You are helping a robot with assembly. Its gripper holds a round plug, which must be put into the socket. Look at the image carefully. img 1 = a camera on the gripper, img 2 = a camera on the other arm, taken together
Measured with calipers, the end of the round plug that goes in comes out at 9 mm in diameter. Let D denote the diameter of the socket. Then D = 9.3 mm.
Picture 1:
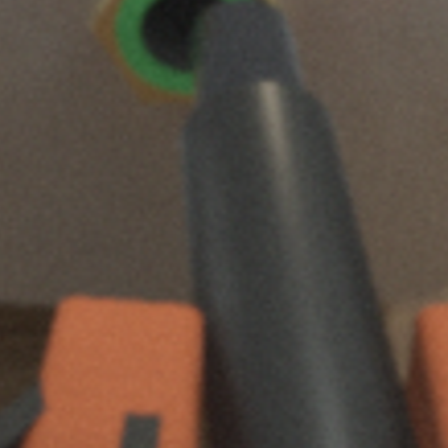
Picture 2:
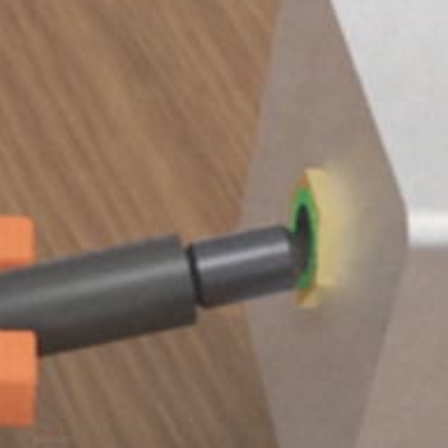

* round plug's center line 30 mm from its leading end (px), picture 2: (63, 304)
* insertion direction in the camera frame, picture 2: [1.00, -0.01, 0.06]
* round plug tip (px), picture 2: (296, 254)
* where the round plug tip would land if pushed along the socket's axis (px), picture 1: (237, 19)
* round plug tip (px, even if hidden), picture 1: (239, 28)
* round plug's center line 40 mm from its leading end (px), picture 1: (307, 423)
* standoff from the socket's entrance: 2 mm
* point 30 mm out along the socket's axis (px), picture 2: (70, 240)
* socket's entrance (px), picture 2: (302, 239)
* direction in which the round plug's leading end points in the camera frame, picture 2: [0.98, -0.21, -0.06]

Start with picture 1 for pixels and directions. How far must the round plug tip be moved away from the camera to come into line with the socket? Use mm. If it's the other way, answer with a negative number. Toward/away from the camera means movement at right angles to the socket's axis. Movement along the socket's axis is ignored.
1
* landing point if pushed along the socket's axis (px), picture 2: (311, 254)
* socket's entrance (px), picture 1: (189, 30)

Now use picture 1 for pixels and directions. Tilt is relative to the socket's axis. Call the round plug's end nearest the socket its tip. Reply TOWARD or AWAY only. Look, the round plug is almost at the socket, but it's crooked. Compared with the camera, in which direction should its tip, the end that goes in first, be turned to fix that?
AWAY

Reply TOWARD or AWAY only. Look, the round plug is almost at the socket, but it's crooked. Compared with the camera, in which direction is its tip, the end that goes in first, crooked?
TOWARD
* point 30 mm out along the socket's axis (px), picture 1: (193, 228)

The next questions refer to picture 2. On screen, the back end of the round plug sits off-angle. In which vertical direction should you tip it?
Up

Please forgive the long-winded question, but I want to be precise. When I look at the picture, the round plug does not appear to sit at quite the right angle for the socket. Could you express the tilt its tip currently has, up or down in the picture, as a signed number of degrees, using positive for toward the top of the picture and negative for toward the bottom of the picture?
+12°
